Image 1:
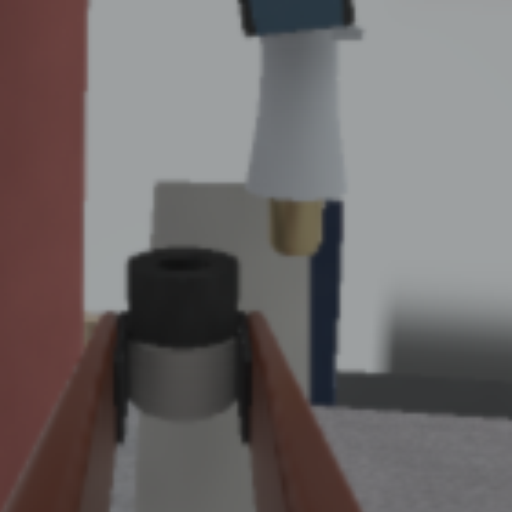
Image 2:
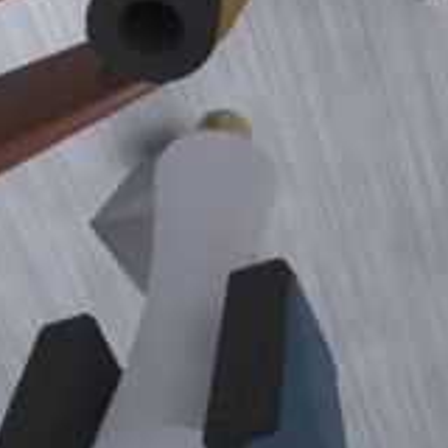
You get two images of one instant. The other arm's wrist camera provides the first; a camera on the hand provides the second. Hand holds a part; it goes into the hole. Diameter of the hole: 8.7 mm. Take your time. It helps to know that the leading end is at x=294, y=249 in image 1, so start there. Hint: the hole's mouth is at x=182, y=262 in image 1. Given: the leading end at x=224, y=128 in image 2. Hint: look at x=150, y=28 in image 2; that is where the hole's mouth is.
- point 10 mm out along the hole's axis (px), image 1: x=182, y=199
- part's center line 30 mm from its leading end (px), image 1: x=299, y=60
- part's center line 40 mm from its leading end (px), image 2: x=185, y=393
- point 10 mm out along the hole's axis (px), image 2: x=139, y=73
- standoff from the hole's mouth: 2 mm
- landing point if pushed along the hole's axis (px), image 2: x=225, y=120
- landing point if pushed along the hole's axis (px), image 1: x=294, y=260

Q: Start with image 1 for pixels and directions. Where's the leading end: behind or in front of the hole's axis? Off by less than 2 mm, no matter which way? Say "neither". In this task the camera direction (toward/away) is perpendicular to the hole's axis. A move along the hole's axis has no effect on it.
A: behind

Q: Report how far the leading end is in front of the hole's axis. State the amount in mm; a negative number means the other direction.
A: -2

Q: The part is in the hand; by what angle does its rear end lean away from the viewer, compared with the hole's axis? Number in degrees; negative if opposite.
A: -2

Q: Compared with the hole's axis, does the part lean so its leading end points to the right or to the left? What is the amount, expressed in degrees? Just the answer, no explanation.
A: 0 degrees
